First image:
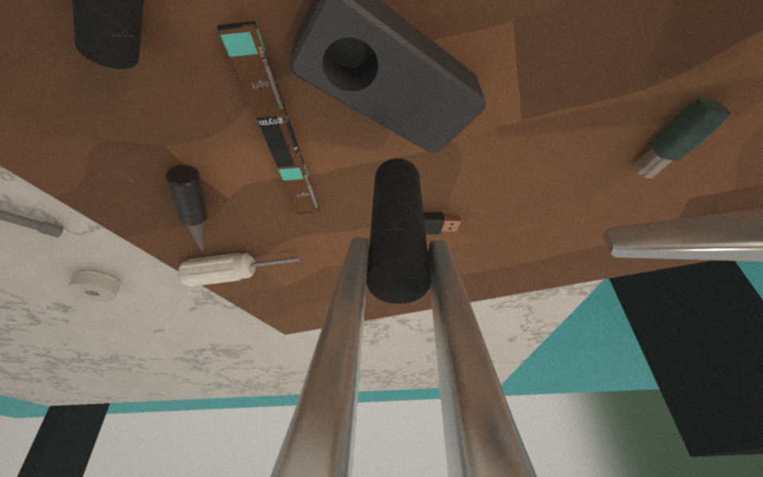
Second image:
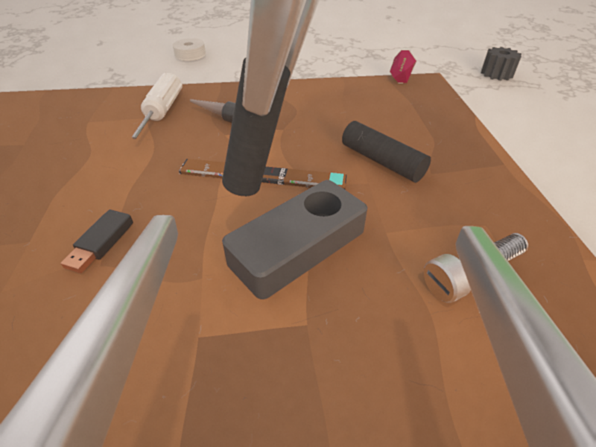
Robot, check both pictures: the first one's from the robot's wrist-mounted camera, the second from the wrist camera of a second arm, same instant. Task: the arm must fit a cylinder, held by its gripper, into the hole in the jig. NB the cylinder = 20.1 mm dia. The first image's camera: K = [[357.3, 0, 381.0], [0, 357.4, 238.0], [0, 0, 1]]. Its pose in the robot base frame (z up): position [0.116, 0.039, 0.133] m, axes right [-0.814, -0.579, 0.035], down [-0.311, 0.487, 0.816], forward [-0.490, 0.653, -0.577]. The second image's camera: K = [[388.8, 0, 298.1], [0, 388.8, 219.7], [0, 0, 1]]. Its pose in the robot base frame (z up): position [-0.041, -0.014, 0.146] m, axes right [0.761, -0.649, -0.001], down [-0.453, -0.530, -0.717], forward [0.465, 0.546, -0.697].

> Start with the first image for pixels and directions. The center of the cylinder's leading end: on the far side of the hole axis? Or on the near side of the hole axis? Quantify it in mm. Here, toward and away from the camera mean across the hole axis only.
Far side, 40.9 mm
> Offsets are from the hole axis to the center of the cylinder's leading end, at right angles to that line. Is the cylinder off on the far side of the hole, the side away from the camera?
Yes
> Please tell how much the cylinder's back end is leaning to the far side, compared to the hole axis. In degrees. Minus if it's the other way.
-15
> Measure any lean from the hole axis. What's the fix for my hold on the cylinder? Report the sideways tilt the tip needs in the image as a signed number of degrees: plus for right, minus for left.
-3°
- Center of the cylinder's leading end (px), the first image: x=397, y=178
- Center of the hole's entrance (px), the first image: x=350, y=66
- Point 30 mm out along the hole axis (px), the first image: x=349, y=113
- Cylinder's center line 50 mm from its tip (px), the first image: x=398, y=253
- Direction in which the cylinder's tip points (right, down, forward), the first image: [0.03, -0.64, 0.77]
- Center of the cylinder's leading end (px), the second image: x=241, y=183
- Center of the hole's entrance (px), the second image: x=322, y=203
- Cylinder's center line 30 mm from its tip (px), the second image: x=251, y=135
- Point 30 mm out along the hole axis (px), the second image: x=325, y=160
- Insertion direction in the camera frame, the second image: [0.00, 0.72, 0.70]
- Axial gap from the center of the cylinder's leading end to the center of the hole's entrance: 21.3 mm
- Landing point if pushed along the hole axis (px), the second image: x=245, y=213
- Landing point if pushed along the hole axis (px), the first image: x=394, y=147
